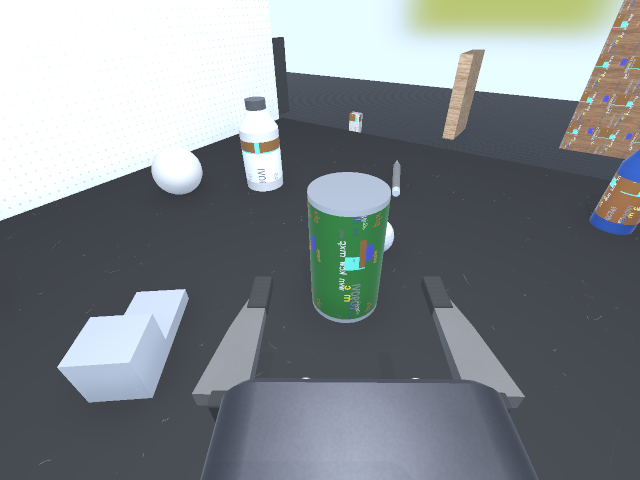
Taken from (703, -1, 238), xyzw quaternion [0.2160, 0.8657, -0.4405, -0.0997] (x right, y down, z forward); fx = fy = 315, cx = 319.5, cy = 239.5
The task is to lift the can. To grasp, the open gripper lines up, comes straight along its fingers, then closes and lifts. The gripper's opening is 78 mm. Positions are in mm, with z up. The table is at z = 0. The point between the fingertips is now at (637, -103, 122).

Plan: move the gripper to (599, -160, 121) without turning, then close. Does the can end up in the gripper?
No

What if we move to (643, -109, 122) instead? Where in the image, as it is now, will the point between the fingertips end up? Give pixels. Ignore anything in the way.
(330, 278)

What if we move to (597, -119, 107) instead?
(385, 262)

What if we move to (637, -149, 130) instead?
(308, 225)

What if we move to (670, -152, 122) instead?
(256, 249)

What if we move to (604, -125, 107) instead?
(370, 259)

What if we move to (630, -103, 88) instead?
(354, 318)

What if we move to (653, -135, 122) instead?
(294, 256)

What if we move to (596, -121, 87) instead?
(382, 282)
